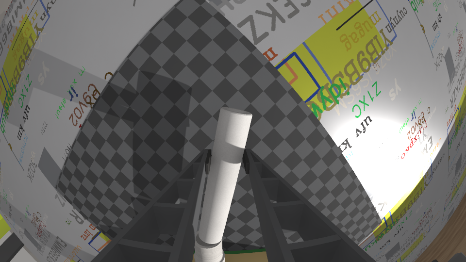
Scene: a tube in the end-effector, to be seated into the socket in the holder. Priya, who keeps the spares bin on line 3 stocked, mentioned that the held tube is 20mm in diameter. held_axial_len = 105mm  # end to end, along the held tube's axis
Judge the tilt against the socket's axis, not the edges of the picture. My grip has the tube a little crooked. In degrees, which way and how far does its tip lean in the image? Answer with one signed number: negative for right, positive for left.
11°
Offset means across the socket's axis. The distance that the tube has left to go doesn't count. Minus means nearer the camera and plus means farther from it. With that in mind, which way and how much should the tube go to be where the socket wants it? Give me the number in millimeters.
+2.1 mm
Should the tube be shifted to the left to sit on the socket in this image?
Yes
